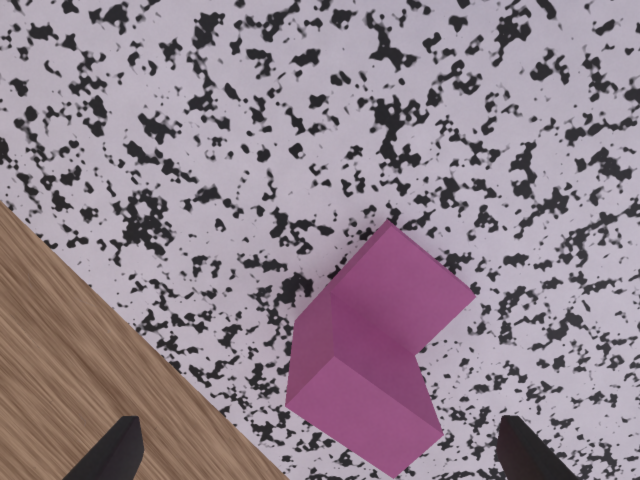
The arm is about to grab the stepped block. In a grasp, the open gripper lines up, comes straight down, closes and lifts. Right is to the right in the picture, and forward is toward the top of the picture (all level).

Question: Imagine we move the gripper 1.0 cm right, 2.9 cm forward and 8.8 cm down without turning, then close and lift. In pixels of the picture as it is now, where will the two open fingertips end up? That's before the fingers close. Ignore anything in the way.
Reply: [238, 222] and [448, 222]

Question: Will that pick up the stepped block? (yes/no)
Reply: no
